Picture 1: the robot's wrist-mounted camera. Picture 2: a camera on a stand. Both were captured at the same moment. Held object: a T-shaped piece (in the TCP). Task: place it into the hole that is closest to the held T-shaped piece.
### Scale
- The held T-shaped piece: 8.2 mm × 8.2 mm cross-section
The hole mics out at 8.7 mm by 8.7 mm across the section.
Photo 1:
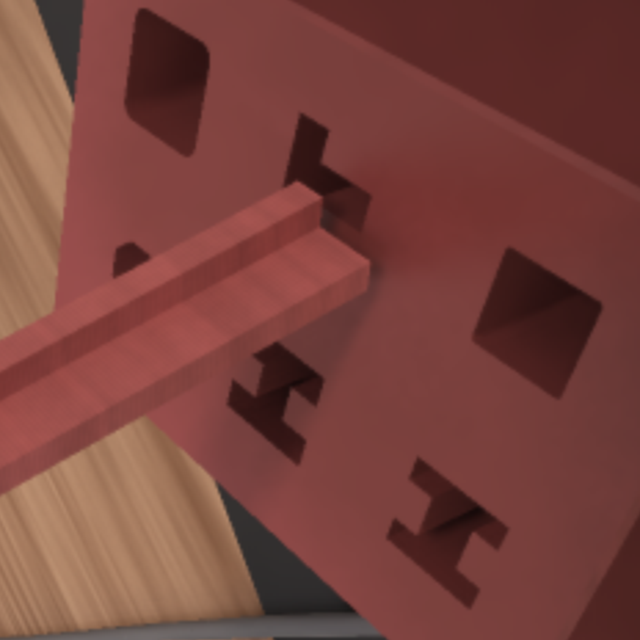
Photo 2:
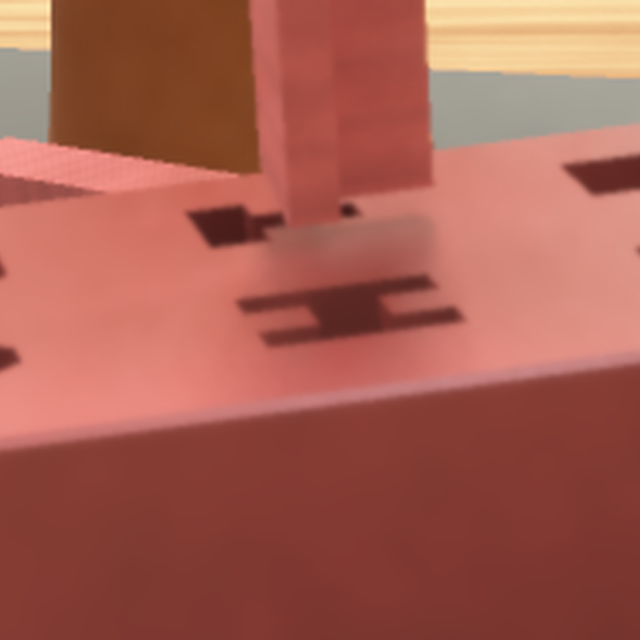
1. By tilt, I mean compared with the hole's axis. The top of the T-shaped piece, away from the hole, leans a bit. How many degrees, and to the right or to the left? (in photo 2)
2° to the right

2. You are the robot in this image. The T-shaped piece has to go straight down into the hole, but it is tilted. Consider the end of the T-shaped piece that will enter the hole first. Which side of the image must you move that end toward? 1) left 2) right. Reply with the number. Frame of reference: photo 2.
2

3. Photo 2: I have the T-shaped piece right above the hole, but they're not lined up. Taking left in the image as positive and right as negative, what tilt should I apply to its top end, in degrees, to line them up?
2°

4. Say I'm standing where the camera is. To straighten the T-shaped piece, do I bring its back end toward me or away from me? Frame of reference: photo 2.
Away

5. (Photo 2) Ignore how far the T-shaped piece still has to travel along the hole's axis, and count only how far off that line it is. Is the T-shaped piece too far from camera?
No

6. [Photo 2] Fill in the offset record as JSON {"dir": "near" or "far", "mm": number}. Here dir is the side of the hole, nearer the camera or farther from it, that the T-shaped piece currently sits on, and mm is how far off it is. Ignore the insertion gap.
{"dir": "near", "mm": 2}

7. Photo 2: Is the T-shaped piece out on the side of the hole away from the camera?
No

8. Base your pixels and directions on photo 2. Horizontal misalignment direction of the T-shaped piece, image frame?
right

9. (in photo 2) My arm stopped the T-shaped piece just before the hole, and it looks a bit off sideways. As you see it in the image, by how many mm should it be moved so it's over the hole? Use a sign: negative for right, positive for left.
+4 mm

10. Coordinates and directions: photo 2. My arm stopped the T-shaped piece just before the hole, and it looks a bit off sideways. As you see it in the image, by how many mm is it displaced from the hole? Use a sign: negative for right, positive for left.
-4 mm
